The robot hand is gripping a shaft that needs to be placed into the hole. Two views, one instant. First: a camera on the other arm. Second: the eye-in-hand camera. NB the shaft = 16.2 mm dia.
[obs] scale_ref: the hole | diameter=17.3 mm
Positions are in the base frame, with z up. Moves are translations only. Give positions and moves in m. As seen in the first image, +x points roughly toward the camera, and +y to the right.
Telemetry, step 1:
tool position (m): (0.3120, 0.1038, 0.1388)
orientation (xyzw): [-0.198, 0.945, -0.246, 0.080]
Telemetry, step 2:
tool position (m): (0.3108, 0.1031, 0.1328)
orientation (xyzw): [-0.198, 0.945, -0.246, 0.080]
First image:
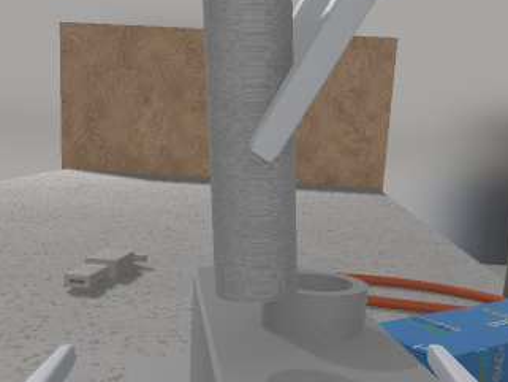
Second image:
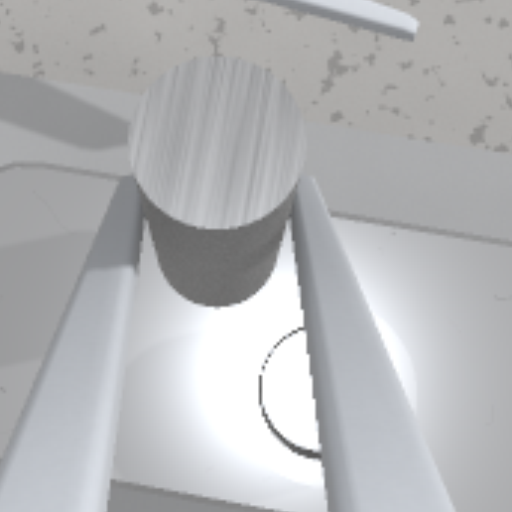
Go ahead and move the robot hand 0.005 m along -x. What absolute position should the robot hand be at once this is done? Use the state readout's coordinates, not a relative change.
(0.3058, 0.1031, 0.1328)
